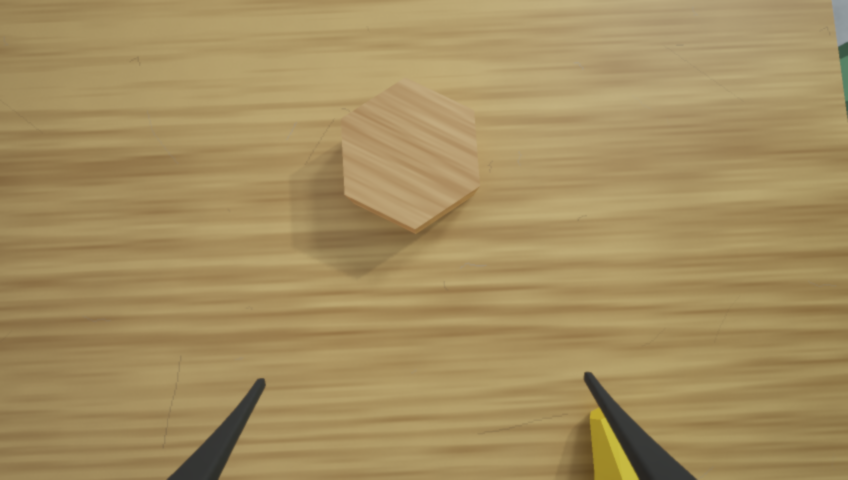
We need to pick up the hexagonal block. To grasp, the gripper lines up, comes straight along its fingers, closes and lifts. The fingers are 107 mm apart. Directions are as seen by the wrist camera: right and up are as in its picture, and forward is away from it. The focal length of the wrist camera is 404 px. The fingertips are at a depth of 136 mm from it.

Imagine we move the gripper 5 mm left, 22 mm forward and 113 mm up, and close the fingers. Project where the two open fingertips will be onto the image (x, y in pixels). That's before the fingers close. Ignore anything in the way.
[274, 73] and [547, 69]

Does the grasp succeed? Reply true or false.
false

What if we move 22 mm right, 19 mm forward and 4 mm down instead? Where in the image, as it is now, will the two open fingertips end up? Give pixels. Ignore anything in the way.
[342, 374] and [622, 369]
